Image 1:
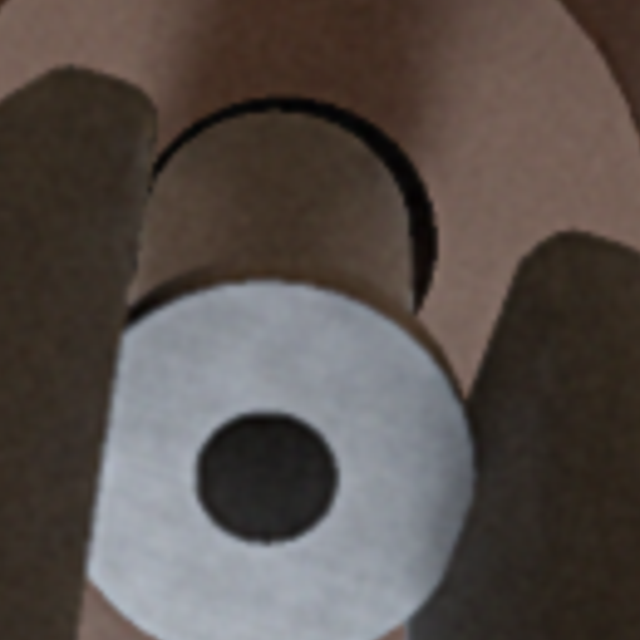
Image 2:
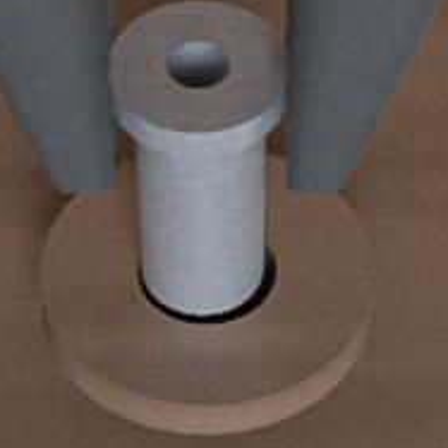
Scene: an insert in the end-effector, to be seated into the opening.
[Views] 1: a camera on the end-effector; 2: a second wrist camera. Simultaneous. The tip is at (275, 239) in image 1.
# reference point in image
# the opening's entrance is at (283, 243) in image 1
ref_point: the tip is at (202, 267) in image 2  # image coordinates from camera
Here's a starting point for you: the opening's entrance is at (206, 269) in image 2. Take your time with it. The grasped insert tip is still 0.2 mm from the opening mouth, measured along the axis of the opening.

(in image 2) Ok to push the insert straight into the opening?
Yes. It's lined up and straight, so slide it straight in.
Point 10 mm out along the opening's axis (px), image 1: (279, 365)
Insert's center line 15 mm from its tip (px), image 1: (268, 428)
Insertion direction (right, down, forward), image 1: [0.00, -0.32, 0.95]
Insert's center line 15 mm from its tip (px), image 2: (199, 106)
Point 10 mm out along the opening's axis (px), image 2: (205, 166)
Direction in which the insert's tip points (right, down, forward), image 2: [0.00, 0.56, 0.83]
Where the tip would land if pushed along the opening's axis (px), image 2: (202, 268)
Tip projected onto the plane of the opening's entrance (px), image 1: (275, 237)
